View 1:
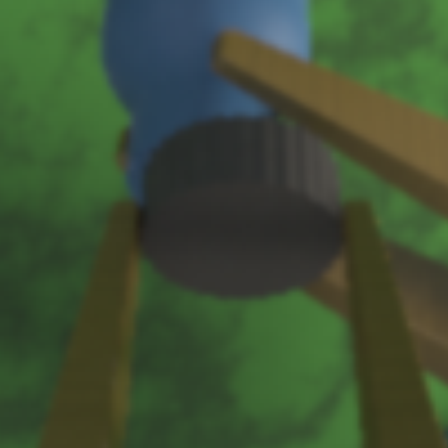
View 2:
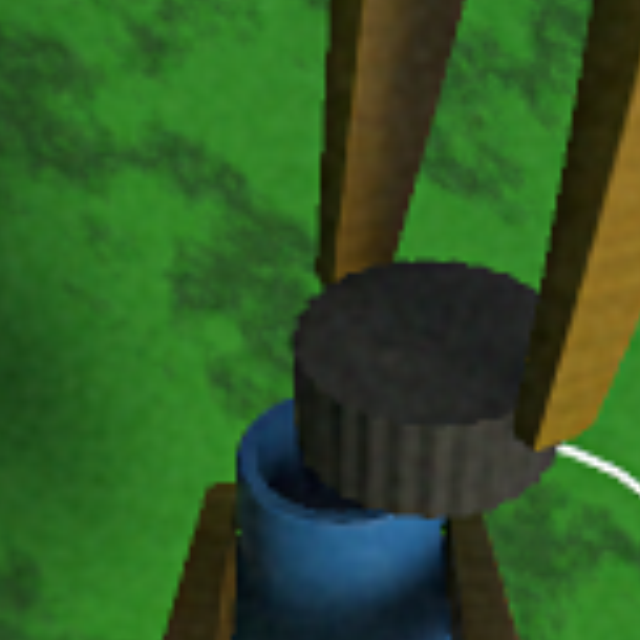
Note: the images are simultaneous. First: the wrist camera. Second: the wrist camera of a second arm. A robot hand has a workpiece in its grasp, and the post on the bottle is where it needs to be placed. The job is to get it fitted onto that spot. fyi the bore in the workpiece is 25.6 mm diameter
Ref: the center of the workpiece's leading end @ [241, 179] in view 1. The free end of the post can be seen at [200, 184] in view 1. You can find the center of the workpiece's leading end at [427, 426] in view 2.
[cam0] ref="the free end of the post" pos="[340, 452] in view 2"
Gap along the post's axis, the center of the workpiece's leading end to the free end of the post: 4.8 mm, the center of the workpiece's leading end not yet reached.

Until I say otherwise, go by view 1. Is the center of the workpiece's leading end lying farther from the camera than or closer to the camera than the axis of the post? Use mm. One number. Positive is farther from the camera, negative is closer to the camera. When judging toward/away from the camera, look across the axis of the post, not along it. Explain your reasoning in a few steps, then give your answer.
View 1: leading end at [241, 179], post at [200, 184]
View 2: leading end at [427, 426], post at [340, 452]
Let g be the gap along the axis, d the offset away from view 1's camera, and s the offset to the right in view 1
s ≈ 6.4 mm
In view 1 it looks -1.0 mm out along the axis: 0.77 g + 0.64 d - 0.01 s = -1.0
In view 2 it looks 2.9 mm out along the axis: 0.74 g - 0.39 d - 0.55 s = 2.9
Solving: g = 4.8 mm, d = -7.3 mm
Answer: -7.3
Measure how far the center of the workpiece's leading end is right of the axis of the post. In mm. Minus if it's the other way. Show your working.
Leading end at [241, 179], post at [200, 184]
Gap along the axis ≈ 4.8 mm
Pushed straight on, it lands at [241, 155]
Its miss has a component of 40.5 px right
Scale that way ≈ 6.38 px/mm
Offset = 40.5 / 6.38 = 6.3 mm
Answer: 6.3
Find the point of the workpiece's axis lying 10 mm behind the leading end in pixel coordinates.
[241, 230]
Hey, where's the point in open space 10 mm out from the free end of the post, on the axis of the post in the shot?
[199, 234]
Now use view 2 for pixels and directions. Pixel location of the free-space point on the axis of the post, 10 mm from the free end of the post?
[340, 385]
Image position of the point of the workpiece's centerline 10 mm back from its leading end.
[431, 355]
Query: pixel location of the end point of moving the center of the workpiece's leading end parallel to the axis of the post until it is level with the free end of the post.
[426, 458]
